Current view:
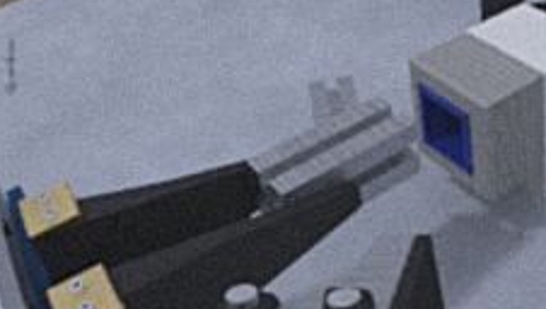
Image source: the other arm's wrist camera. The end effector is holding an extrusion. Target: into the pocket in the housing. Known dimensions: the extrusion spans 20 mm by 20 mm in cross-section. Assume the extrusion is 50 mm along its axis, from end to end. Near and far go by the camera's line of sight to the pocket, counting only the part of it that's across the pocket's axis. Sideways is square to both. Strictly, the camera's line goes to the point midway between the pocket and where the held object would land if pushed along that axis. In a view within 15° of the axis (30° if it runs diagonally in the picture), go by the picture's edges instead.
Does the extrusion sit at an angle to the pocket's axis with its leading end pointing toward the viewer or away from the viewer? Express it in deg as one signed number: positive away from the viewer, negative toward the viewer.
4
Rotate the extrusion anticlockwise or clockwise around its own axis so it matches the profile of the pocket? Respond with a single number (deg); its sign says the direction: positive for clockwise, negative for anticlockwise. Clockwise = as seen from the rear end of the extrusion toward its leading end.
0
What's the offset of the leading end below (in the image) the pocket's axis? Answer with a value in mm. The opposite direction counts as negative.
-6.3
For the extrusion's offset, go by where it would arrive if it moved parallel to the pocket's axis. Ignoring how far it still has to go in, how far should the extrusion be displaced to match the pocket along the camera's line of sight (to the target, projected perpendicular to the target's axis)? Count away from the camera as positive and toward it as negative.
+8.6 mm
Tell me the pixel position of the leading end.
(398, 133)
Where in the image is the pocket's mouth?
(443, 130)
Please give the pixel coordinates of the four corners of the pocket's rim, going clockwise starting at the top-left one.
(421, 92), (462, 119), (465, 168), (426, 140)
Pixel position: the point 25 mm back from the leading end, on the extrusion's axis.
(337, 166)
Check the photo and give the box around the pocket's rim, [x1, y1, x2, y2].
[421, 92, 465, 168]
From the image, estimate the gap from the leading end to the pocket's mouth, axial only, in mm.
19.7
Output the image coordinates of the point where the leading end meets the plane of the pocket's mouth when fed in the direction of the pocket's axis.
(444, 108)
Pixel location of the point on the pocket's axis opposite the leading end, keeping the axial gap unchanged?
(398, 155)
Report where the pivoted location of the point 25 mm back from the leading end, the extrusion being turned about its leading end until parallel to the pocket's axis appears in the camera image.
(335, 167)
